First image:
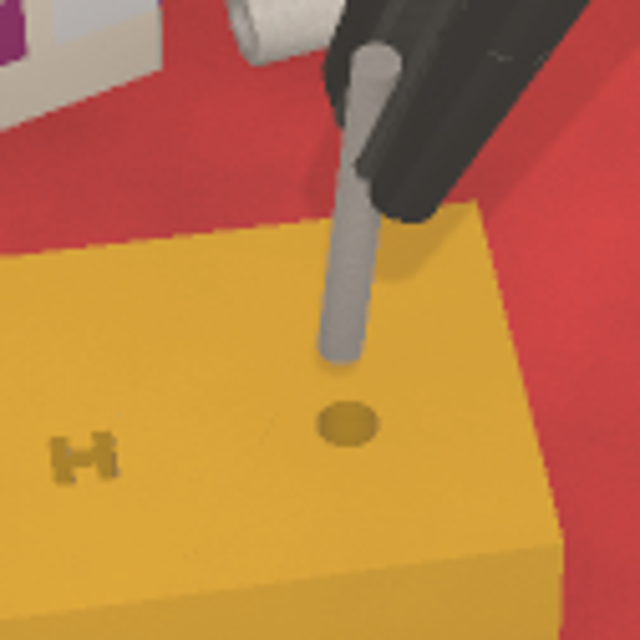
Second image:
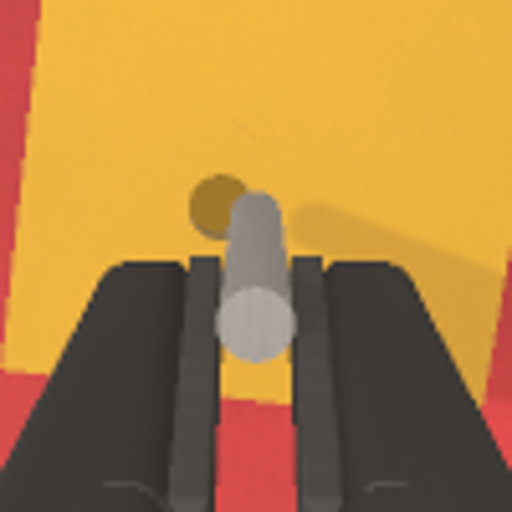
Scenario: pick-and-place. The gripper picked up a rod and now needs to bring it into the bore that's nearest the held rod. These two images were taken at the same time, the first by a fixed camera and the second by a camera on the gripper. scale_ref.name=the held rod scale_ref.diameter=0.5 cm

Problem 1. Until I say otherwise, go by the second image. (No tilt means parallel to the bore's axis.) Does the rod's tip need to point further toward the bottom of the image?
Yes
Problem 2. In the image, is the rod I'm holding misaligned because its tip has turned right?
Yes
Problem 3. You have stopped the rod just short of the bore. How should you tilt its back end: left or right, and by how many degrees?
Right, 5°
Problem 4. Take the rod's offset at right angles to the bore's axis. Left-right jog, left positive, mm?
2.9 mm
